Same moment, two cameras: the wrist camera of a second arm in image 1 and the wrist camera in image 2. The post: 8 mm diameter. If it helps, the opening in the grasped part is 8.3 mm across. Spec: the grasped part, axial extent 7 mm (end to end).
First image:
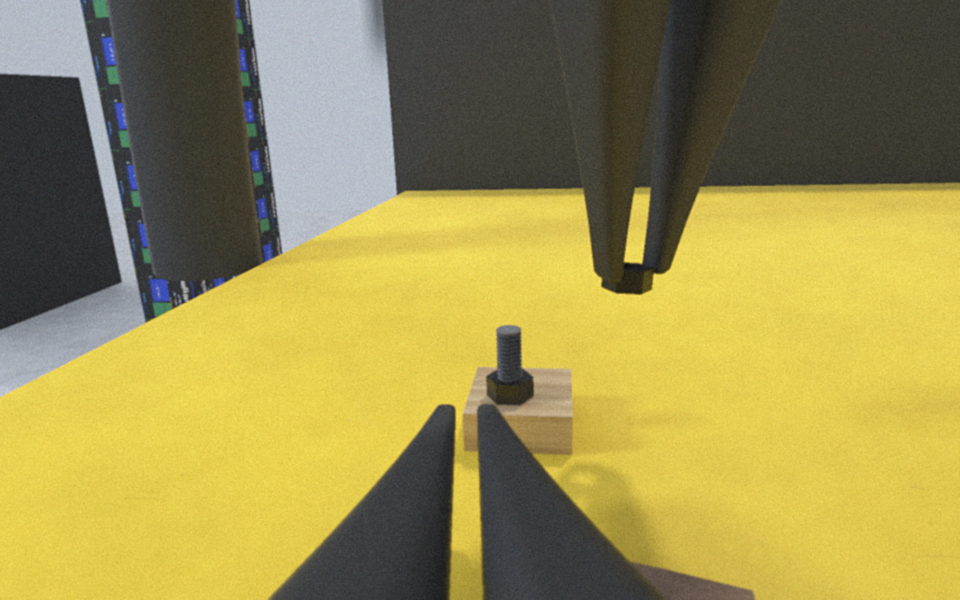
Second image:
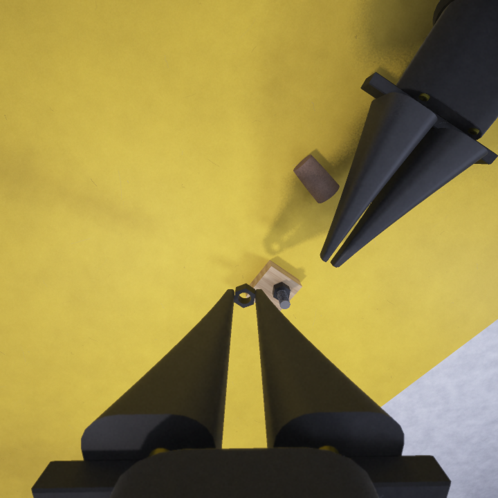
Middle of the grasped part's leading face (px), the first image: (626, 289)
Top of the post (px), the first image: (508, 328)
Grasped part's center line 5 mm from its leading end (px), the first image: (627, 272)
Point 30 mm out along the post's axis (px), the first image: (506, 231)
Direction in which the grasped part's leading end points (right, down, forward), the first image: [-0.02, 0.96, 0.26]
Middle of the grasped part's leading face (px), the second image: (245, 292)
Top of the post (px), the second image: (285, 305)
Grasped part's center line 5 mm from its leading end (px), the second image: (244, 296)
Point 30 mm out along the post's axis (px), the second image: (293, 332)
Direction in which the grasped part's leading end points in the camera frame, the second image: [0.04, -0.36, 0.93]
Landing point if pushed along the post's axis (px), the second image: (244, 284)
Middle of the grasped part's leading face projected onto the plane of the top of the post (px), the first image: (625, 326)
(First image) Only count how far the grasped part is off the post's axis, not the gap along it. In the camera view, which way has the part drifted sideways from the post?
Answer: To the right
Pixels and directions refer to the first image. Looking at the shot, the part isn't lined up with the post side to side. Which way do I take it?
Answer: Left
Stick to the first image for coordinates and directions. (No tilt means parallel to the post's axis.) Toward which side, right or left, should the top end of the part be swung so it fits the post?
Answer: left
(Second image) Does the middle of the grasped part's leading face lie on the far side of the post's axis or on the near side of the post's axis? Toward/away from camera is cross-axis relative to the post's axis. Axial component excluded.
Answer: Near side
